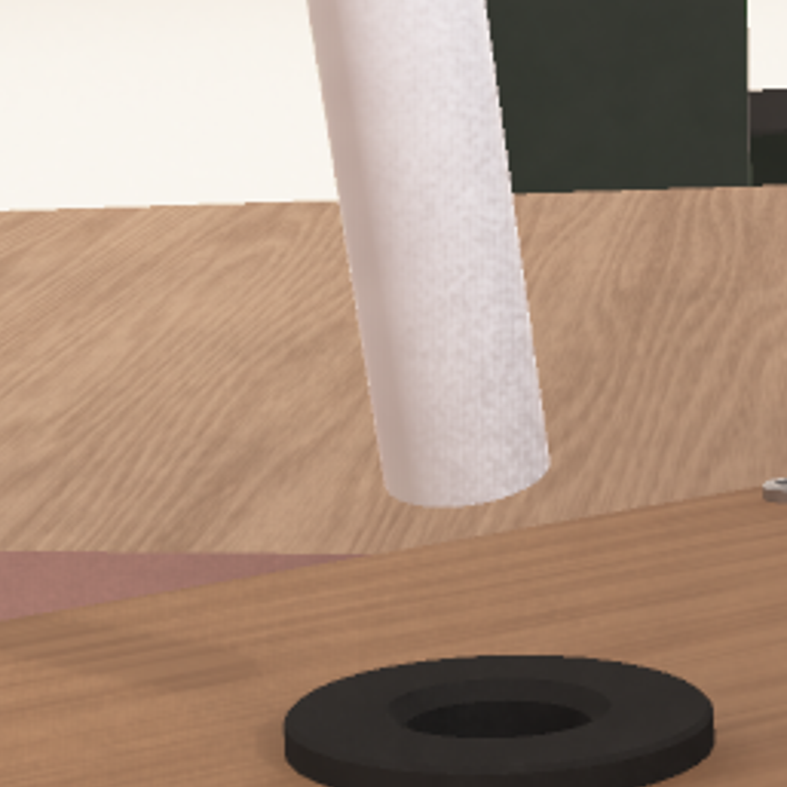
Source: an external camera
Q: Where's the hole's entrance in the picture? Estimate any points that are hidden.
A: (497, 707)

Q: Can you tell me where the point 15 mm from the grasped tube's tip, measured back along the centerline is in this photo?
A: (433, 250)

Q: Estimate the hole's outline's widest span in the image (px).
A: 188 px

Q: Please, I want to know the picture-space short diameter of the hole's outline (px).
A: 50 px

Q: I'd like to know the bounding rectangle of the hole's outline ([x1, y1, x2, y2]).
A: [403, 682, 591, 733]

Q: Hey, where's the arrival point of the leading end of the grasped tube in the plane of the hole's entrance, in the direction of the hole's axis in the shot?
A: (476, 712)

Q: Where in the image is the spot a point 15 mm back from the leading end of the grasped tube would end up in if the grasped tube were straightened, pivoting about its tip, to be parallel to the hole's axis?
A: (457, 236)

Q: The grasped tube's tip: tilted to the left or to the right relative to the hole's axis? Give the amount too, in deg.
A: right, 6 degrees

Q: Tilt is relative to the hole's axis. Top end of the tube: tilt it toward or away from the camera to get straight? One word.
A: away

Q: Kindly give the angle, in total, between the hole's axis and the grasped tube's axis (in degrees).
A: 13 degrees
